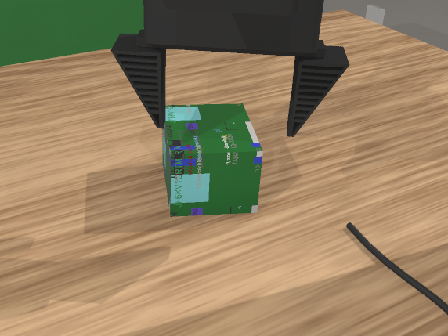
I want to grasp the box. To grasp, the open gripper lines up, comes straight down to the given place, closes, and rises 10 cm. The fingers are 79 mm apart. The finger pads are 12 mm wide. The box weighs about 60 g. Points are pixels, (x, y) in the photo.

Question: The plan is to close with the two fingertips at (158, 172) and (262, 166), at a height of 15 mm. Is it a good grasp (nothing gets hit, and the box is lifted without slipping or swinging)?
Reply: Yes
